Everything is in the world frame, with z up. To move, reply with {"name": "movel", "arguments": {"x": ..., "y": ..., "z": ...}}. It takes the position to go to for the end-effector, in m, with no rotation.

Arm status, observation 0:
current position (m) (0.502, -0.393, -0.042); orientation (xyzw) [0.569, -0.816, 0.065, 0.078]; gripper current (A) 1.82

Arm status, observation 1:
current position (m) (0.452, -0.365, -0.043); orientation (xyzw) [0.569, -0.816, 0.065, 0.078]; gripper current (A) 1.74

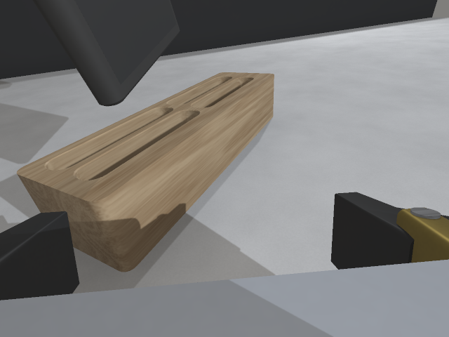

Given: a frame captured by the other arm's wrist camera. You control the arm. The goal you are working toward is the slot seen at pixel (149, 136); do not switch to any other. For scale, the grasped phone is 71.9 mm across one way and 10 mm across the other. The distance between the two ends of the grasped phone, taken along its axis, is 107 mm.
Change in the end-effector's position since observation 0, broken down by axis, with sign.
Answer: (-0.050, 0.028, -0.001)
